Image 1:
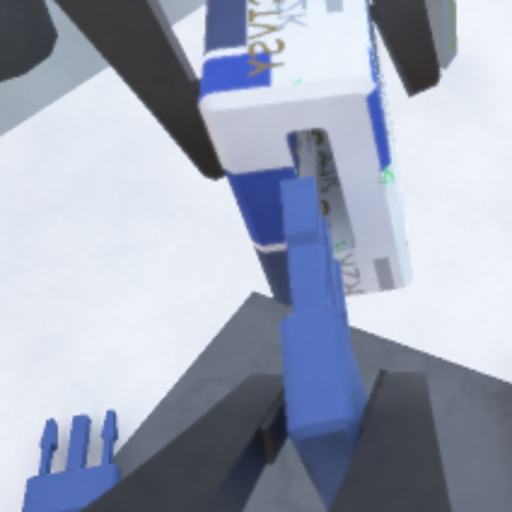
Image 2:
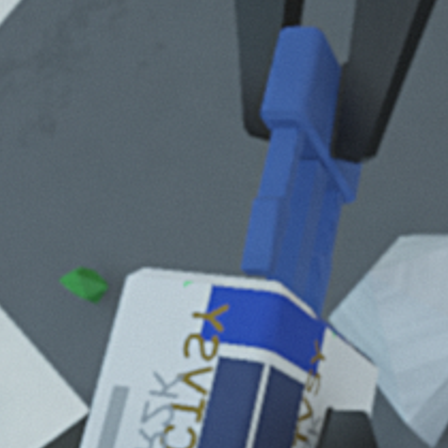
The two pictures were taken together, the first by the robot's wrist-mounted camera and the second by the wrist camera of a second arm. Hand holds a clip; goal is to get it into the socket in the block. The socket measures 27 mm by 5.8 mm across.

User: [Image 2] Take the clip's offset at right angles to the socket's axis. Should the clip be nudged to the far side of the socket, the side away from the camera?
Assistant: No

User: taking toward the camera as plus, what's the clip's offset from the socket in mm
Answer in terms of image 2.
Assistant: -2 mm

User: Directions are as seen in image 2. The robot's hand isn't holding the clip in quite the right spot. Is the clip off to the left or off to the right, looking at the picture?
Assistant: It's off to the right.

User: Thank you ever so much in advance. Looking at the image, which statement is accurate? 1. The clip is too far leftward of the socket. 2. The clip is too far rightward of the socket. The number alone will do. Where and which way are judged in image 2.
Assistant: 2

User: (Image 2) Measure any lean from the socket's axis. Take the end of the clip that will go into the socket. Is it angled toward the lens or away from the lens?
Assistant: Toward the lens

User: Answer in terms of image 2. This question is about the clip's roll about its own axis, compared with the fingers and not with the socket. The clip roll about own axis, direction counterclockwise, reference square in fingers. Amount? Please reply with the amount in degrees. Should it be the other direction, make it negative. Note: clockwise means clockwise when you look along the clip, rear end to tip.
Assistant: -1
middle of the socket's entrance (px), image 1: (323, 195)
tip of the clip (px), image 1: (312, 227)
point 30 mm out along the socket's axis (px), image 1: (332, 357)
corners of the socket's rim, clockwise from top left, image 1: (283, 132), (326, 126), (357, 249), (321, 254)
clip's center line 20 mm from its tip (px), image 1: (325, 339)
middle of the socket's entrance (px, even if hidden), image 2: (257, 313)
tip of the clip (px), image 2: (282, 297)
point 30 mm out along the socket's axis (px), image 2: (297, 140)
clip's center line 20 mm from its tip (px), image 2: (306, 186)
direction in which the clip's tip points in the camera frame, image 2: [-0.14, 0.94, -0.33]
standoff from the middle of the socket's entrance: 4 mm
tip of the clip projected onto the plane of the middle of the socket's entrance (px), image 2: (277, 320)
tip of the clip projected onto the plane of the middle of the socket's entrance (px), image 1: (311, 209)

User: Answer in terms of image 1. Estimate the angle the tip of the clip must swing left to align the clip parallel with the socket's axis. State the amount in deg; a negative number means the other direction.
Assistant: -3
